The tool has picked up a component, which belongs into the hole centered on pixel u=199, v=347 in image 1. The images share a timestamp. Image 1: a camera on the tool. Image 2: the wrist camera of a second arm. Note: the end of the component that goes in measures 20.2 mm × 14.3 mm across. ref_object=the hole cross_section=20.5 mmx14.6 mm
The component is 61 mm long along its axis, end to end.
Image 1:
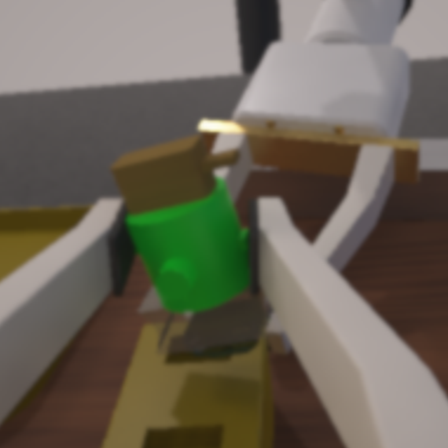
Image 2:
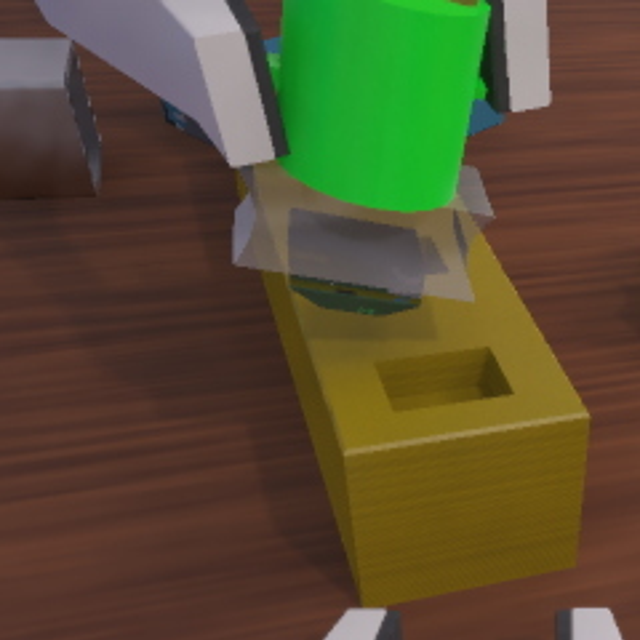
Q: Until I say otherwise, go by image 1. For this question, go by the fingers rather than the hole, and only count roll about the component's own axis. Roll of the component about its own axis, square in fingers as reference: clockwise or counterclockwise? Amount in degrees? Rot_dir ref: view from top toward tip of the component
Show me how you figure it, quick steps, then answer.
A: Across its tip, its midline runs from (218, 350) to (249, 345)
Square in the fingers, that would run from (217, 352) to (249, 343)
So it's rolled about 11° clockwise
Answer: clockwise, 11 degrees

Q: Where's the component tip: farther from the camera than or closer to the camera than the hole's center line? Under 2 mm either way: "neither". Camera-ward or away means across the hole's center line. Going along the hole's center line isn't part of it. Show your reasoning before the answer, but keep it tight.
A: Image 1: tip at (233, 347), hole at (199, 347)
Image 2: tip at (349, 301), hole at (443, 378)
Let g be the gap along the axis, d the offset away from image 1's camera, and s the offset to the right in image 1
s ≈ 9.9 mm
In image 1 it looks -1.7 mm out along the axis: 0.81 g + 0.59 d - 0.02 s = -1.7
In image 2 it looks 12.3 mm out along the axis: 0.83 g - 0.51 d - 0.23 s = 12.3
Solving: g = 8.7 mm, d = -14.5 mm
Answer: closer

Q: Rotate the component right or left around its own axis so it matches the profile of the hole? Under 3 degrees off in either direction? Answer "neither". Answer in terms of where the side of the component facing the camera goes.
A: right

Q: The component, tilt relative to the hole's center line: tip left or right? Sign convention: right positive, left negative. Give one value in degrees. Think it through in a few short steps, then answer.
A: Tip at (233, 347)
50 mm back along its center line: (171, 191)
If it were straight, that would be at (212, 184)
The difference has a component of 41.4 px left
At about 4.0 px/mm, that's 41.4 / 4.0 = 10.4 mm
Its top leans asin(10.4 / 50) = 12° that way, so its tip points right
Answer: 12

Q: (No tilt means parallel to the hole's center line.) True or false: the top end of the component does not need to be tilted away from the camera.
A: True

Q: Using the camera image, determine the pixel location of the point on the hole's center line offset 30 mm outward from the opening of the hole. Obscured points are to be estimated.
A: (186, 263)

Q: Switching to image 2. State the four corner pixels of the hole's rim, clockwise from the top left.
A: (373, 362), (489, 346), (514, 394), (393, 412)

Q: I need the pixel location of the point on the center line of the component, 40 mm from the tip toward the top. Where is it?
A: (383, 39)

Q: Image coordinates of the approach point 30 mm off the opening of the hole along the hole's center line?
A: (437, 202)

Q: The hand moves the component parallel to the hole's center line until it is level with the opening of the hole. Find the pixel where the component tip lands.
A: (354, 346)

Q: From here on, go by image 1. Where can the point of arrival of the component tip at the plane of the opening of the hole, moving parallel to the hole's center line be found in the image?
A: (236, 372)
